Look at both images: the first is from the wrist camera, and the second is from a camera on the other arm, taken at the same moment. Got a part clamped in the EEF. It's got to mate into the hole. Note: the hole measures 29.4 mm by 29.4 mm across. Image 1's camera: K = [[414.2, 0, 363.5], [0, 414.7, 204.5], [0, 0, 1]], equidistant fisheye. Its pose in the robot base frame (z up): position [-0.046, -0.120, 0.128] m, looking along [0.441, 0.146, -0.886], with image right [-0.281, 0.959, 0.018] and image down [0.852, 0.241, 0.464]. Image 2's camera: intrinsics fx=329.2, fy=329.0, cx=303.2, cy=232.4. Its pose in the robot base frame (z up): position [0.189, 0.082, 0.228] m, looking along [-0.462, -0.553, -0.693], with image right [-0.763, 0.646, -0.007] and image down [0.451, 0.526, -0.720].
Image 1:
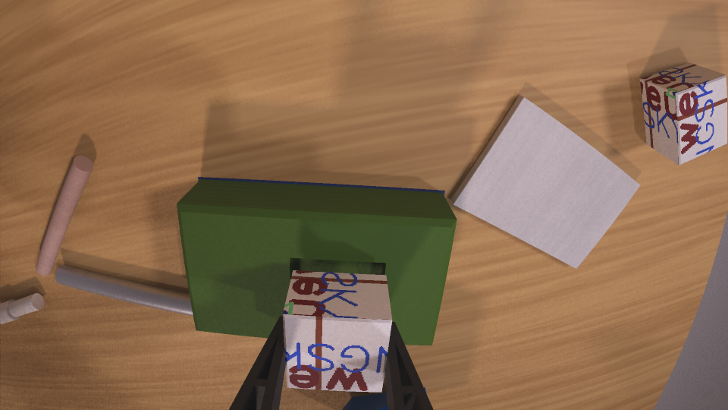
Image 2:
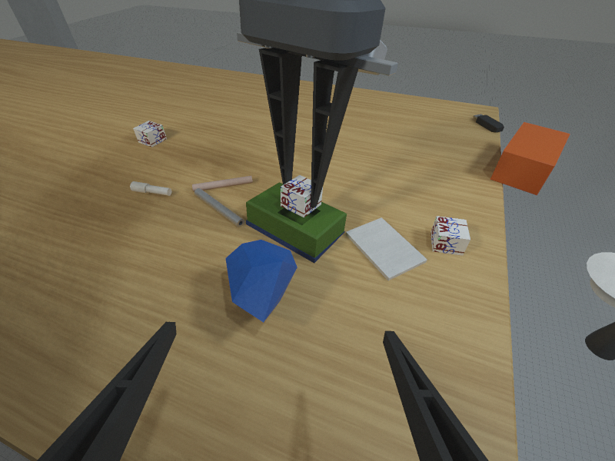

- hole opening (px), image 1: (336, 299)
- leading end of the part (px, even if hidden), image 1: (337, 309)
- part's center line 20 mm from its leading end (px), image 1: (335, 353)
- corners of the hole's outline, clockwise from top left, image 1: (289, 257), (386, 262), (377, 336), (291, 331)
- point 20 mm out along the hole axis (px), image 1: (333, 341)
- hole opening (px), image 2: (299, 211)
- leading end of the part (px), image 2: (301, 205)
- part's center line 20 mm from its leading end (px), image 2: (302, 187)
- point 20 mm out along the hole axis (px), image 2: (300, 193)
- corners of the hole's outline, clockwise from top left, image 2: (277, 212), (296, 199), (320, 210), (302, 225)
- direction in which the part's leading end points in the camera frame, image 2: [-0.05, 0.77, 0.64]
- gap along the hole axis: 6.6 mm
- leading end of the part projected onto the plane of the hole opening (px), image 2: (300, 211)
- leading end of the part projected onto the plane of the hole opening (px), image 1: (338, 296)
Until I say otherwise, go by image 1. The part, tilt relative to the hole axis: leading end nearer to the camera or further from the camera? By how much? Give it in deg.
0°
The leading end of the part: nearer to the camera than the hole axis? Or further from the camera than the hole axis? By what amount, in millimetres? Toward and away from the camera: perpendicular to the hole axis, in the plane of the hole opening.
nearer, 1.3 mm
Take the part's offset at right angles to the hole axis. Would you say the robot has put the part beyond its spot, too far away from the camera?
No
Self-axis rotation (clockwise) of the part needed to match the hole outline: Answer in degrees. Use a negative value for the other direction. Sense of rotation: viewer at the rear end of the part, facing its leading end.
0
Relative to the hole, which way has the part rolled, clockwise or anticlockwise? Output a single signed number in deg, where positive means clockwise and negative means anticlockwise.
0
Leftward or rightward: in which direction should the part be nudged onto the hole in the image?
Leftward
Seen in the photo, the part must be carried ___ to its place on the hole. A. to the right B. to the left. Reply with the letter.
B
